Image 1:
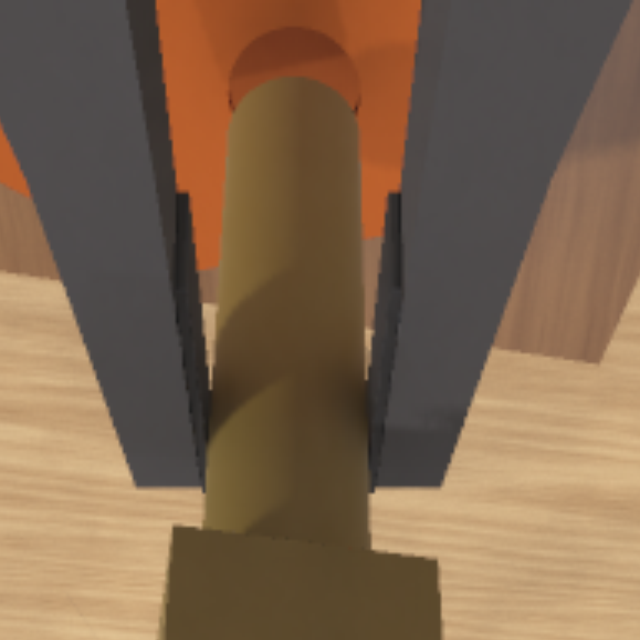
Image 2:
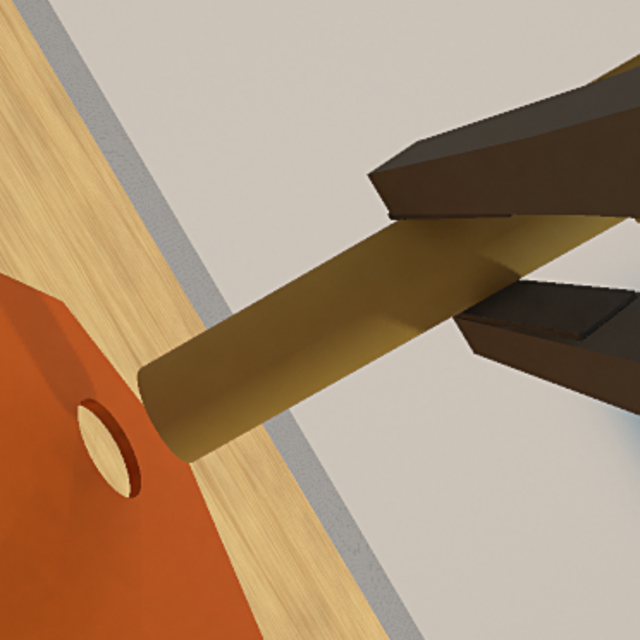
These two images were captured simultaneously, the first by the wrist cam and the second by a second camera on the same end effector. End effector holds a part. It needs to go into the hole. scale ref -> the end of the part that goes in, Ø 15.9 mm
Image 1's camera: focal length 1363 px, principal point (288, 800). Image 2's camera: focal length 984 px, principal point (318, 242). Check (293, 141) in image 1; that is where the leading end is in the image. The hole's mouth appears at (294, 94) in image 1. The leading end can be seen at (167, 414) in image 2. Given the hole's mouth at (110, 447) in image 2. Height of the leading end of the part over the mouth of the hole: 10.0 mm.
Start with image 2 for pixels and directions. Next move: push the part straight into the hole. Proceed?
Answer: Yes. It's lined up and straight, so slide it straight in.
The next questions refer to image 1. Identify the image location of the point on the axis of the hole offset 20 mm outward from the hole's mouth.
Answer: (291, 192)
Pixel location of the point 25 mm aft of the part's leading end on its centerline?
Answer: (291, 274)
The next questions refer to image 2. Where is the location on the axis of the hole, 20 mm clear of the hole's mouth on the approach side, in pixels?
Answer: (226, 382)
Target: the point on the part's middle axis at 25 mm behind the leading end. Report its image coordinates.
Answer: (313, 331)
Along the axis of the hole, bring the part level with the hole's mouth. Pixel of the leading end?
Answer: (110, 446)
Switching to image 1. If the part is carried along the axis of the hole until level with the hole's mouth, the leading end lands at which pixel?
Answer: (294, 94)
